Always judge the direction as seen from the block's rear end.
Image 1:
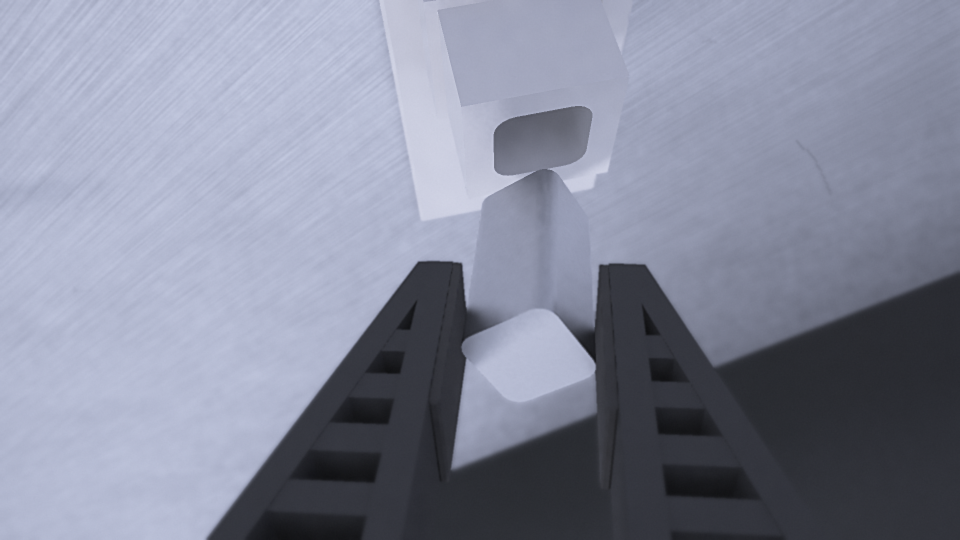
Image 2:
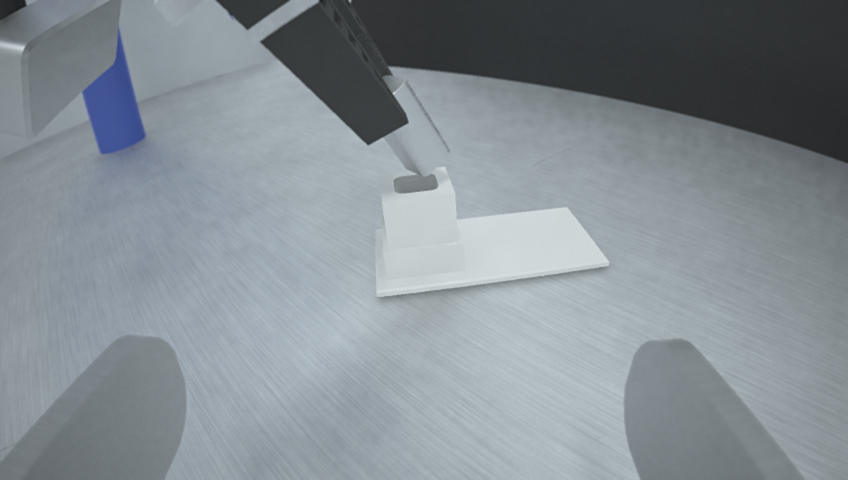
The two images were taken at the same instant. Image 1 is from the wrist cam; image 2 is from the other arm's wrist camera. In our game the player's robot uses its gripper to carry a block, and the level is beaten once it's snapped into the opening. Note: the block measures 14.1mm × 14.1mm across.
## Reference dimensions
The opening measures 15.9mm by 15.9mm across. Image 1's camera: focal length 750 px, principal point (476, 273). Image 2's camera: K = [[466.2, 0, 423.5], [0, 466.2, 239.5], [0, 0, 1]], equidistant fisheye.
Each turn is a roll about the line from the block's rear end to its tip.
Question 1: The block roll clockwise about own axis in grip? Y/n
No
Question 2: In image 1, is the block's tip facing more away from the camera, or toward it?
Away
